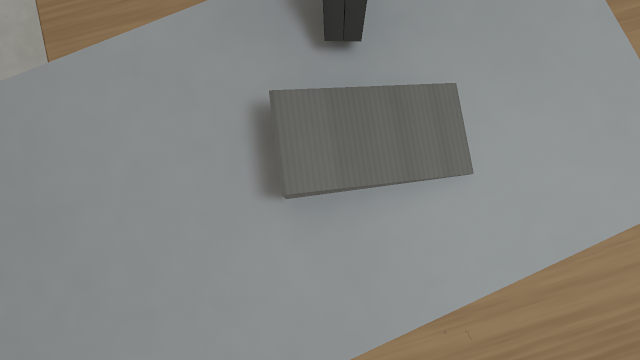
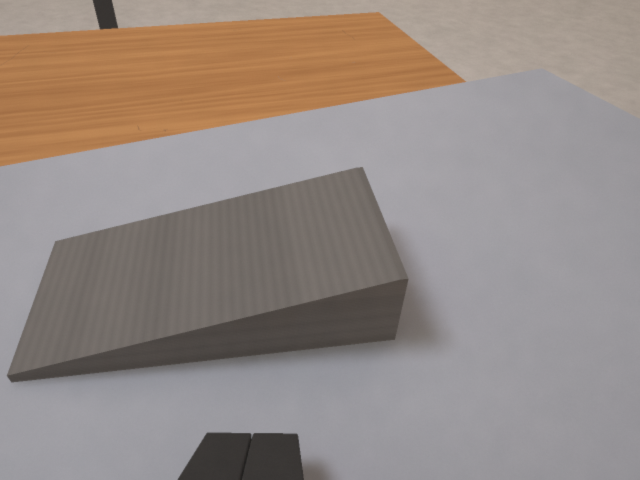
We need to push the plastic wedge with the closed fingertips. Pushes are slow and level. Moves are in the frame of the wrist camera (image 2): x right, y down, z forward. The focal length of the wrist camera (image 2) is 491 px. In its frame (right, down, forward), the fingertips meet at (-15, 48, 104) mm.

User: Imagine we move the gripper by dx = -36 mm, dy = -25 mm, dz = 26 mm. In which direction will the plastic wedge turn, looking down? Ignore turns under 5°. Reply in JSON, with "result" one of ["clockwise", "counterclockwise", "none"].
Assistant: {"result": "clockwise"}

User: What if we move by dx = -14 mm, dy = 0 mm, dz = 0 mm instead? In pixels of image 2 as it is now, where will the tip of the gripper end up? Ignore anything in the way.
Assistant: (187, 464)
